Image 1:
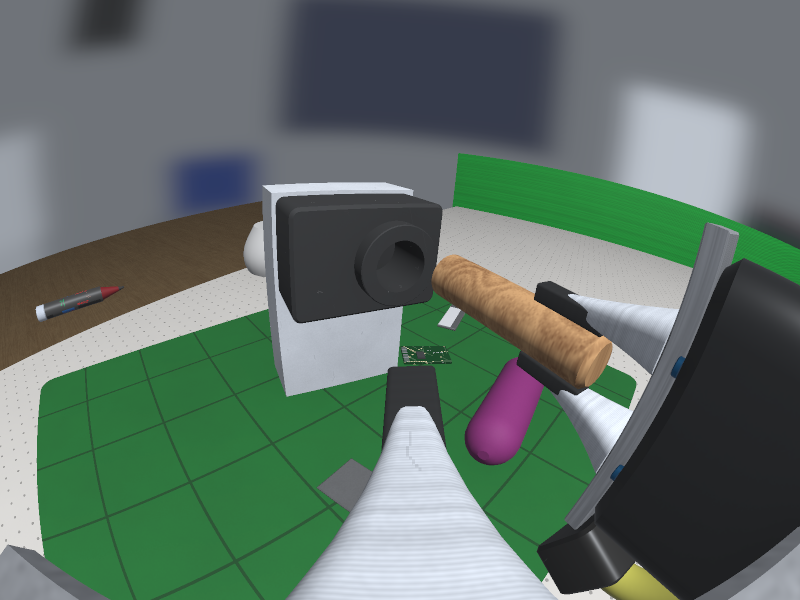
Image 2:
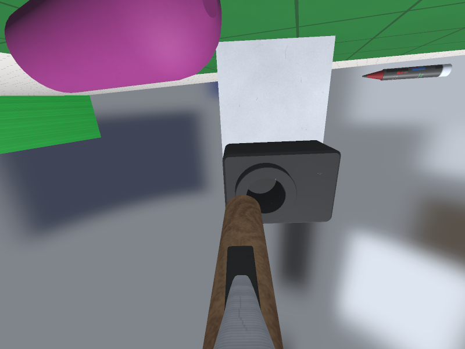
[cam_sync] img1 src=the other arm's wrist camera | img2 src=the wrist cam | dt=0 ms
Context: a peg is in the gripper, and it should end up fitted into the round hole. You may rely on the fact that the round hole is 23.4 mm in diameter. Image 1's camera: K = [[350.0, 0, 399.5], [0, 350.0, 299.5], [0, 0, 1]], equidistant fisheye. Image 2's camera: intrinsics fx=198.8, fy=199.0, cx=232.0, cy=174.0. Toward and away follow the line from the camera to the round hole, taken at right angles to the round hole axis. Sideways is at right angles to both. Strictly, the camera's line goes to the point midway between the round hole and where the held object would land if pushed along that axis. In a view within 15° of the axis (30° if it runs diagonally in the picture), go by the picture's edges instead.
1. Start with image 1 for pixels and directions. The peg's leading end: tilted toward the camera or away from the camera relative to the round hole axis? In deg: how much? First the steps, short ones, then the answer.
Leading end at x=446, y=274
50 mm back along its center line: x=539, y=328
If it were straight, that would be at x=536, y=329
The difference has a component of 2.6 px away from the camera
At about 1.53 px/mm, that's 2.6 / 1.53 = 1.7 mm
Its back end leans asin(1.7 / 50) = 2° that way, so its leading end points toward the camera
Final answer: toward, 2°
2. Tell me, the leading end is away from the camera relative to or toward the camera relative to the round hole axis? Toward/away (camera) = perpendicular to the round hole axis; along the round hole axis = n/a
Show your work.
Image 1: leading end at x=446, y=274, round hole at x=401, y=267
Image 2: leading end at x=242, y=208, round hole at x=265, y=196
Let g be the gap along the axis, d the offset away from image 1's camera, and s the offset downward in image 1
s ≈ -7.6 mm
In image 1 it looks 17.3 mm out along the axis: 0.58 g + 0.81 d + 0.04 s = 17.3
In image 2 it looks 2.8 mm out along the axis: 0.47 g - 0.66 d - 0.58 s = 2.8
Solving: g = 13.5 mm, d = 12.1 mm
Final answer: away
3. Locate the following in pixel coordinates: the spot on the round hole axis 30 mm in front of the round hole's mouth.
x=441, y=294
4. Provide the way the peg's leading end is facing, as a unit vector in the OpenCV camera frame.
[-0.51, -0.40, 0.76]
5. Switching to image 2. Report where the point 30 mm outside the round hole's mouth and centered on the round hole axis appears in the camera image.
x=275, y=226
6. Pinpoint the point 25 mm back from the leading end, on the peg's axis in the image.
x=242, y=239
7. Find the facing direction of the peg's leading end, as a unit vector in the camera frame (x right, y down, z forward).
[0.05, -0.35, 0.94]
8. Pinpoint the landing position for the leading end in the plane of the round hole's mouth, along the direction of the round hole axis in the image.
x=241, y=197
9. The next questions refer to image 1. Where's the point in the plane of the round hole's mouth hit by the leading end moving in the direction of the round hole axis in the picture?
x=429, y=263
